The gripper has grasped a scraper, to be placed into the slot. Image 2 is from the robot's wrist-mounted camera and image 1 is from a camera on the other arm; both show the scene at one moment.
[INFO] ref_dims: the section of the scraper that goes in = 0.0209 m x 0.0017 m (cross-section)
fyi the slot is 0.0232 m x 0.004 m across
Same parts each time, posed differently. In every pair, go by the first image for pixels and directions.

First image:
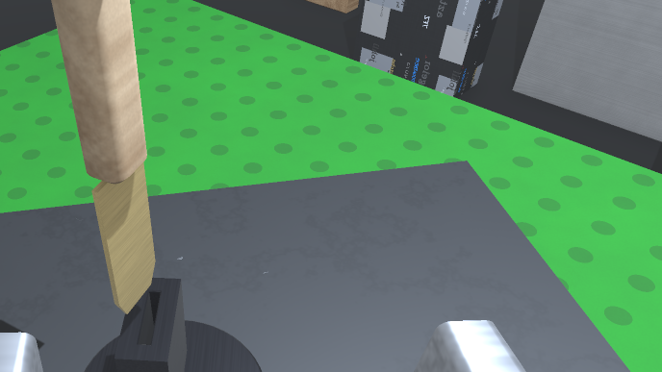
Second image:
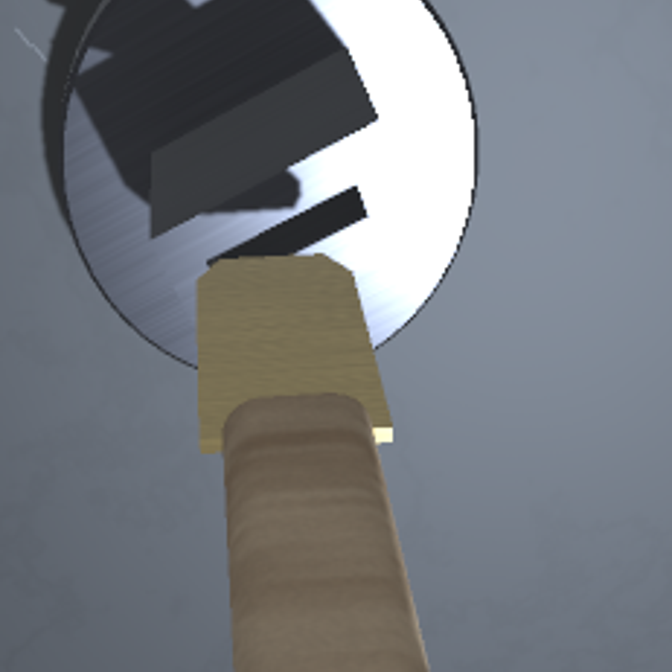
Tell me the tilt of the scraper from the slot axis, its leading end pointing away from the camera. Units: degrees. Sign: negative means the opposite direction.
1
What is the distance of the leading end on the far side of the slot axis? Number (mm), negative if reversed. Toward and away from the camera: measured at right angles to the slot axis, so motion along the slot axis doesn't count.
-1
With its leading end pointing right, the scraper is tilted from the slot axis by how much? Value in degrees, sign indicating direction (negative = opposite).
0
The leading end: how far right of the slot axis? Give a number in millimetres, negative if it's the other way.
-3
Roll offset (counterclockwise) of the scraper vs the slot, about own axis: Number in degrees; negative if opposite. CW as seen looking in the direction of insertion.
-23
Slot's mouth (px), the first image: (149, 316)
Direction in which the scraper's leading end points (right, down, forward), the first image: [0.04, 0.69, 0.72]

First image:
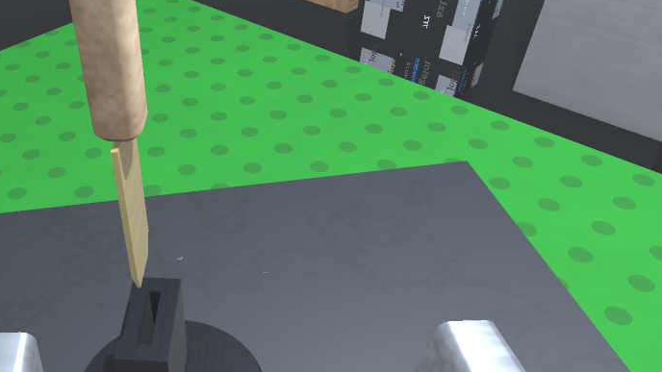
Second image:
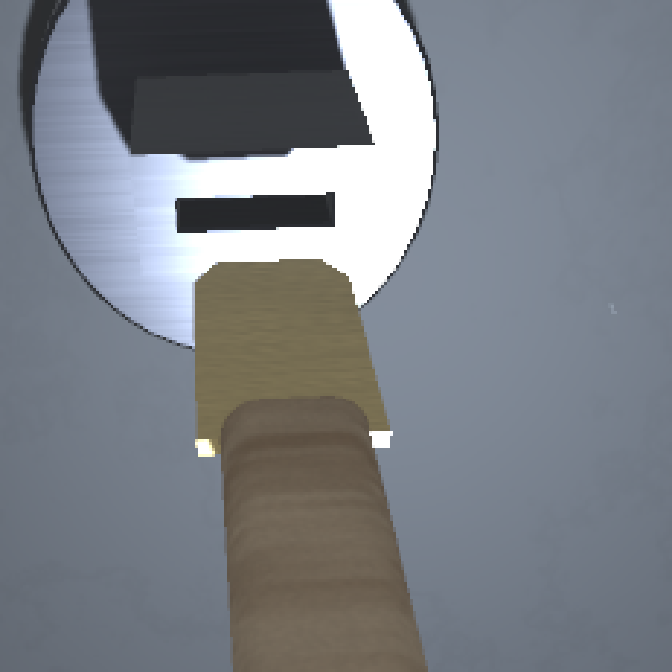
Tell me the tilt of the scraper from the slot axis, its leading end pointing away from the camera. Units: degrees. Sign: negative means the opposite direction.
0
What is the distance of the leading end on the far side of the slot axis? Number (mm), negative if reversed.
1
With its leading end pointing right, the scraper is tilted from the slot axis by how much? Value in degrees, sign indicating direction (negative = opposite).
0
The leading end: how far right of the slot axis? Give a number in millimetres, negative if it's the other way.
0
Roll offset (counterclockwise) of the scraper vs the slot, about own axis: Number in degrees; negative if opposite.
0
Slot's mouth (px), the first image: (149, 316)
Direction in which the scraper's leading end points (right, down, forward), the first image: [0.04, 0.70, 0.71]

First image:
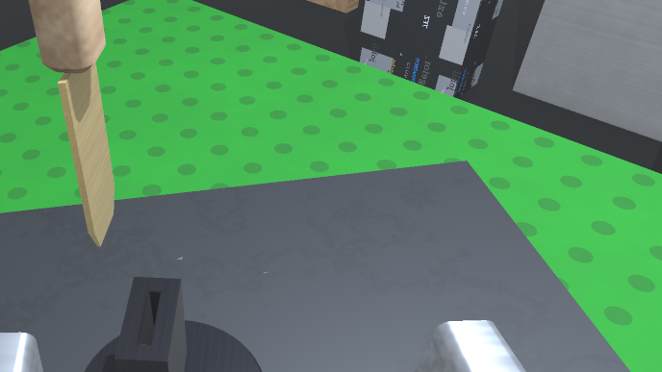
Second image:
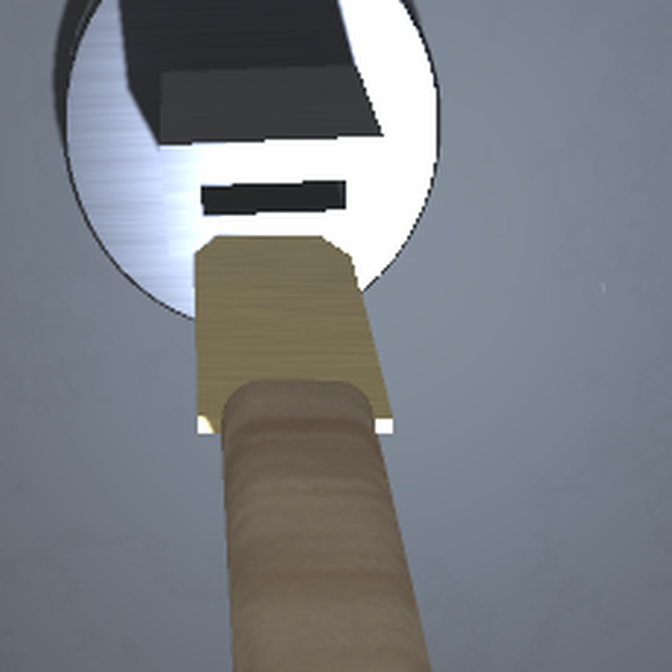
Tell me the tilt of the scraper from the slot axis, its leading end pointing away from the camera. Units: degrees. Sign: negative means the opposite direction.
0
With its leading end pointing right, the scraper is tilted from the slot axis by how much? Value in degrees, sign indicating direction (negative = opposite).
-1
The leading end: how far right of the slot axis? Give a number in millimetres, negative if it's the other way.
-9
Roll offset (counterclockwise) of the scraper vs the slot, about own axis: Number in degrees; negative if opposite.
-3
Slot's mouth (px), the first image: (149, 316)
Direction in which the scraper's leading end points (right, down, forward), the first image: [0.03, 0.70, 0.71]
